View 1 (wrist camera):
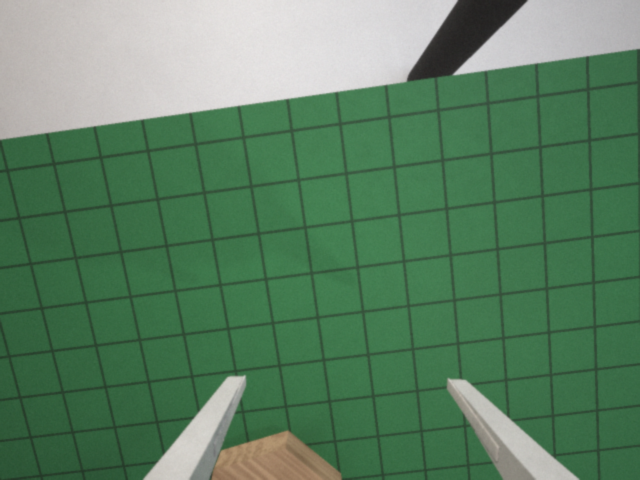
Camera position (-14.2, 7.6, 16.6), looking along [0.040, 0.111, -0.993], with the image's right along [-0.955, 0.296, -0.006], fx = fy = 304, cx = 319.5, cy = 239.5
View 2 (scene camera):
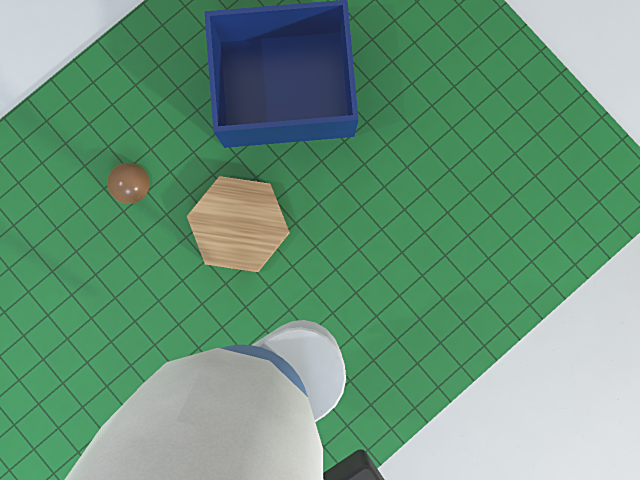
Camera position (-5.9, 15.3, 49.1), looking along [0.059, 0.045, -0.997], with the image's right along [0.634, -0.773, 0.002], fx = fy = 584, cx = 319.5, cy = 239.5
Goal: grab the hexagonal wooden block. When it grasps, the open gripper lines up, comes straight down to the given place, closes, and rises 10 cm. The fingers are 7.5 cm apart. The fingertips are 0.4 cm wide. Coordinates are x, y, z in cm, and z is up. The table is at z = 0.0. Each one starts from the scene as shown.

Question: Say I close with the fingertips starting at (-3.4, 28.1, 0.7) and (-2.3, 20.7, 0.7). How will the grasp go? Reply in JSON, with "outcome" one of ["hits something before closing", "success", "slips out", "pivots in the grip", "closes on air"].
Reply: {"outcome": "slips out"}

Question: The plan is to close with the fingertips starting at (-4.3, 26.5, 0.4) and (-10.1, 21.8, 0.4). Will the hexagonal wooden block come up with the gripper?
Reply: No

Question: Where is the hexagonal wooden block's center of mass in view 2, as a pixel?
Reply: (238, 224)
